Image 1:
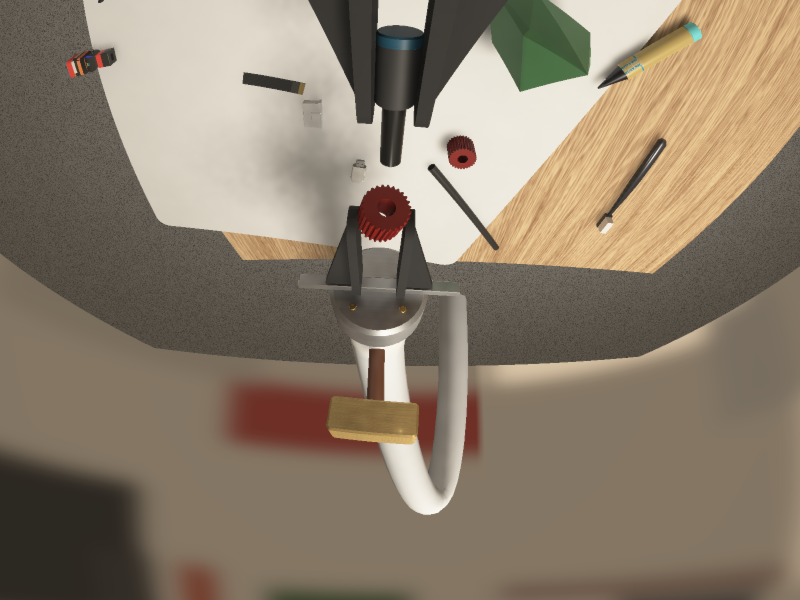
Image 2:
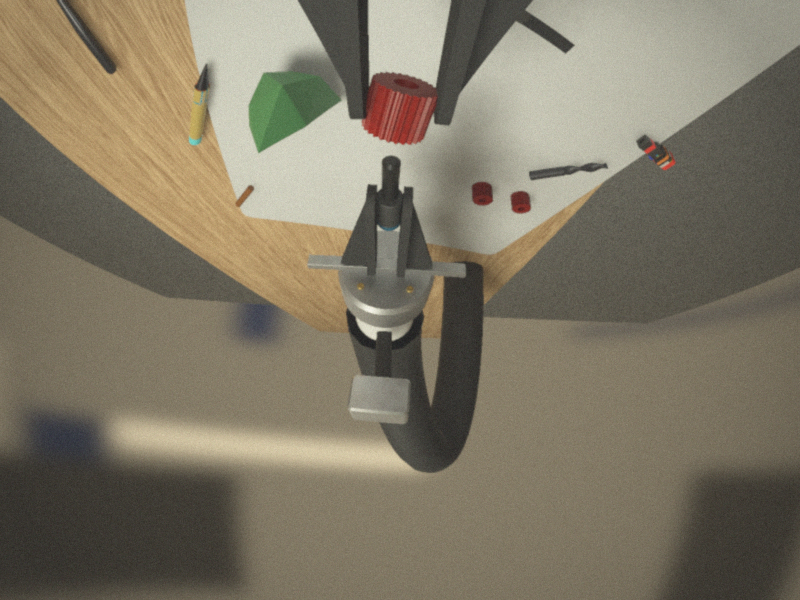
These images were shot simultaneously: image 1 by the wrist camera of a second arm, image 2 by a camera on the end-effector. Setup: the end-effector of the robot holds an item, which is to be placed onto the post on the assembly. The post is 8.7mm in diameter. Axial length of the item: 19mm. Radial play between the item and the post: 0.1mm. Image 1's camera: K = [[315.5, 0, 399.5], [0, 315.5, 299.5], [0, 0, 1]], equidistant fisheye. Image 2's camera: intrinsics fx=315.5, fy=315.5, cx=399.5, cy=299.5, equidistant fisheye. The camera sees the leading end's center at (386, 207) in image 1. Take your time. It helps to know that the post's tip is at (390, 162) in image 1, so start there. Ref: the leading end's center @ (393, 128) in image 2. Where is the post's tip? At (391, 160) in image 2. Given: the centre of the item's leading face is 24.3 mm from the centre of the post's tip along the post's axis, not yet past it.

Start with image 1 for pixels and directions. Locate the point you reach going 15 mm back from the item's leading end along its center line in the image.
(380, 218)
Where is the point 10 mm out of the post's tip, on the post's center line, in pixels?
(389, 179)
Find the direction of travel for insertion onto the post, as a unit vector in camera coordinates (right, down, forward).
[0.07, -0.40, -0.91]
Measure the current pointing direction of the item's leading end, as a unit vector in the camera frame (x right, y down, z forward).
[0.25, -0.08, -0.96]
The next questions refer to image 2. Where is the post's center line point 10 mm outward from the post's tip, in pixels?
(392, 145)
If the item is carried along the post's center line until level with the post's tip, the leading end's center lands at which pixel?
(391, 167)
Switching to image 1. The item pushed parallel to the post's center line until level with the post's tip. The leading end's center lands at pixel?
(389, 169)
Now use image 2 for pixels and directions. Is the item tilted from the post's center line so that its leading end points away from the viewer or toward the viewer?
Toward
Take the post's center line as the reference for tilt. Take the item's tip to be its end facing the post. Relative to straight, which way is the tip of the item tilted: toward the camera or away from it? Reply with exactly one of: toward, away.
toward
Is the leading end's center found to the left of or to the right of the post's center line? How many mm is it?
Right, 0.2 mm
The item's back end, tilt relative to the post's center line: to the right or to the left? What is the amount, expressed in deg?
Right, 11.6°
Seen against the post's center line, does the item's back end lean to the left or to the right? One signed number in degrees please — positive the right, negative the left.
+11.6
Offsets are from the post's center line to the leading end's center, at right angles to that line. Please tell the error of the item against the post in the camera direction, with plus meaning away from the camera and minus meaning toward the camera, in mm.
-4.1 mm
